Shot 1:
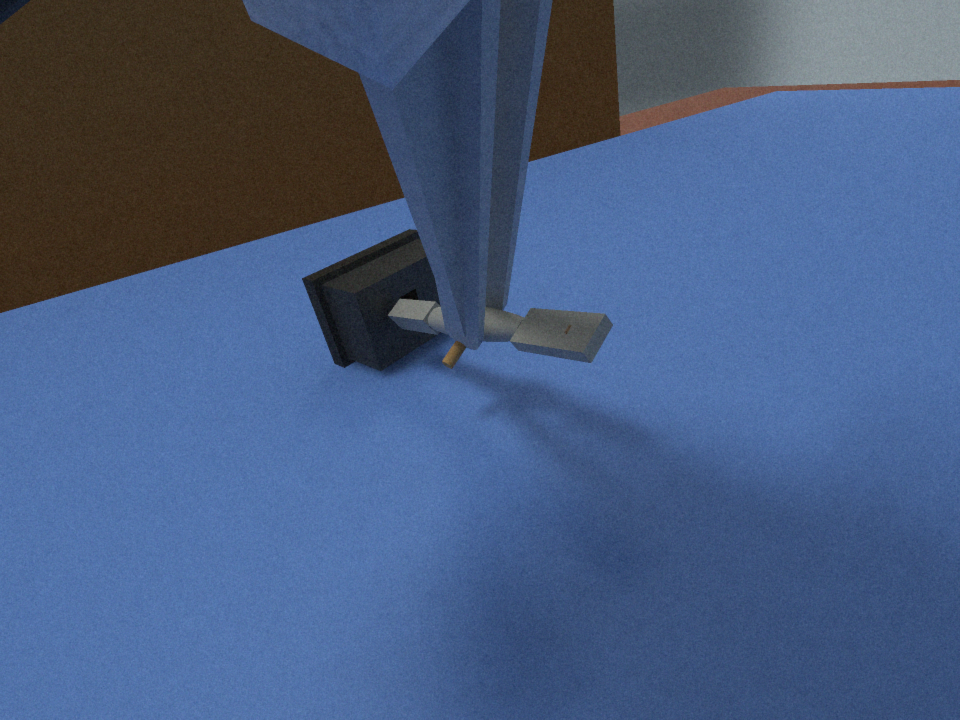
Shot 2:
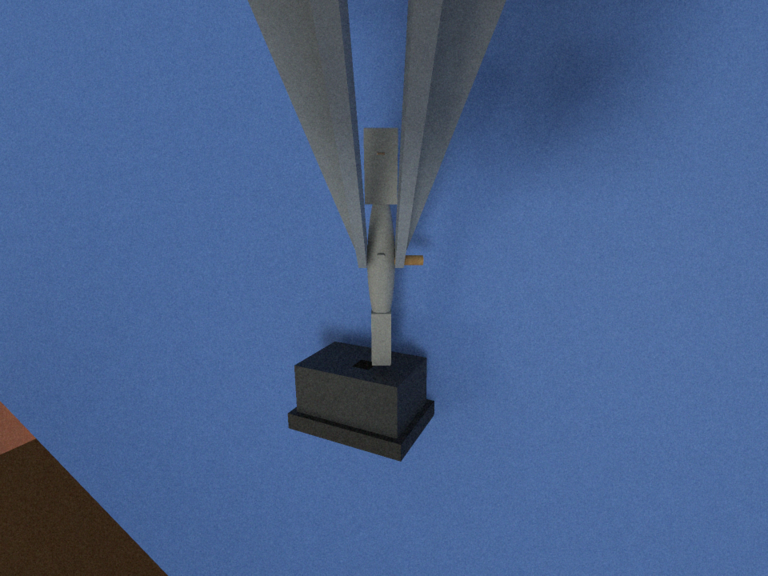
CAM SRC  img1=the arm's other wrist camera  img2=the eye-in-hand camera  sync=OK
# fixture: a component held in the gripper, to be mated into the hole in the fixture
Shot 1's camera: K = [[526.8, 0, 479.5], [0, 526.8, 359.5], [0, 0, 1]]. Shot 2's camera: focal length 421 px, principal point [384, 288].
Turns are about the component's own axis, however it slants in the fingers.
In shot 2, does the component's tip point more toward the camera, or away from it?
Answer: away
